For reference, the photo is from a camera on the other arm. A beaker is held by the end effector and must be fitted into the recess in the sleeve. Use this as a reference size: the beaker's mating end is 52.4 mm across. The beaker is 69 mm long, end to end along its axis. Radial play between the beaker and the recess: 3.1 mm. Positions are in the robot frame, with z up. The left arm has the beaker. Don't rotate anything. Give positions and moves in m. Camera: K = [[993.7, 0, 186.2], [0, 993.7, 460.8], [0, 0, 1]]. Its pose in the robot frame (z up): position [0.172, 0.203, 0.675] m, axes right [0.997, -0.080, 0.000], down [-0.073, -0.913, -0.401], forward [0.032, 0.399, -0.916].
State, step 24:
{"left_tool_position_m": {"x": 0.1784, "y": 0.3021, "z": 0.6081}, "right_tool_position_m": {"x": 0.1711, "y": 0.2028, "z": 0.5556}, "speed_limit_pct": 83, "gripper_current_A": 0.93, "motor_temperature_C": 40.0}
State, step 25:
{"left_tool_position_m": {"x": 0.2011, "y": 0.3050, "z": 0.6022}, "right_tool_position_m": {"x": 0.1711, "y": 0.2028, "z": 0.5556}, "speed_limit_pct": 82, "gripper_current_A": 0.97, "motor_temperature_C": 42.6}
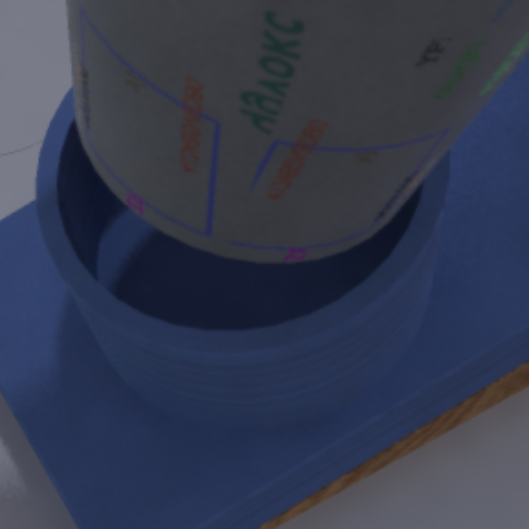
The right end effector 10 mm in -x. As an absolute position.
{"x": 0.1611, "y": 0.2028, "z": 0.5556}
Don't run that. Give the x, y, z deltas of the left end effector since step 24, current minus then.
{"x": 0.0227, "y": 0.0029, "z": -0.0059}
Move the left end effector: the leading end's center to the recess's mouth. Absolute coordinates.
{"x": 0.1995, "y": 0.3049, "z": 0.5922}
